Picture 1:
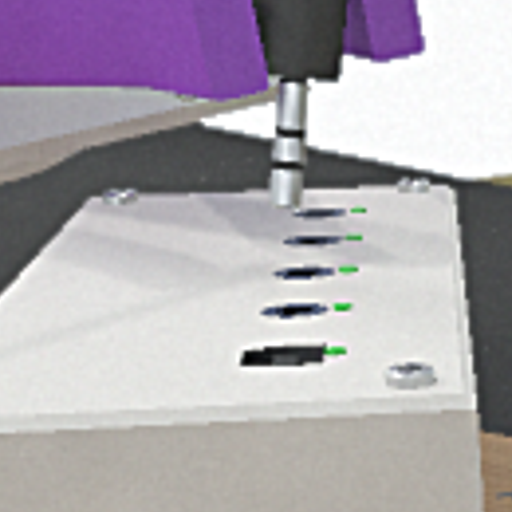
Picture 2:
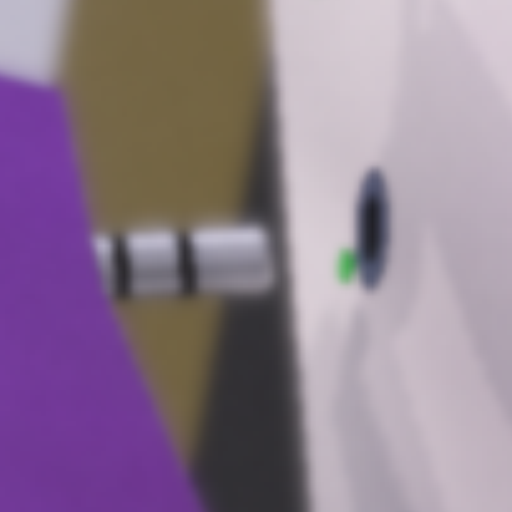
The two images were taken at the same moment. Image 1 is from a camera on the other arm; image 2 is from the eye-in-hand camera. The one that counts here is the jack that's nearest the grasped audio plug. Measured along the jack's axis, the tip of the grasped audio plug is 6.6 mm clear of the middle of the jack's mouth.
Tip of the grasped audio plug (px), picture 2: (269, 259)
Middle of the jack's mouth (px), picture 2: (372, 228)
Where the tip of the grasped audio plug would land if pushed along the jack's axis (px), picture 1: (290, 267)
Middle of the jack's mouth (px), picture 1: (304, 273)
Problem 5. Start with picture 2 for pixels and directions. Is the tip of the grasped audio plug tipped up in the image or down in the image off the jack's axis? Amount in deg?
Up, 9°
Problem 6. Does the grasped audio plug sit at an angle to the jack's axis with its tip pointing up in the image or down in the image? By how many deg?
Up, 9°
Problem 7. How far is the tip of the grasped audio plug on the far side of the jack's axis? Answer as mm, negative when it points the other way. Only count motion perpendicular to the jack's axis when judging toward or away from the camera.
-3.2
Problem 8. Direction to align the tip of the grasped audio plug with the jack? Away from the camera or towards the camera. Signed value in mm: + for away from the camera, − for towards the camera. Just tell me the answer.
3.2
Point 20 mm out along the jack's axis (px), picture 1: (288, 86)
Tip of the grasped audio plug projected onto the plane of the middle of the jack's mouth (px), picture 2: (387, 272)
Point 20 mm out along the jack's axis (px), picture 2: (20, 190)
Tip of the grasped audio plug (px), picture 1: (284, 208)
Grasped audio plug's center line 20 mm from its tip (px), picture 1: (298, 21)
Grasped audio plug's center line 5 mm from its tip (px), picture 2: (177, 264)
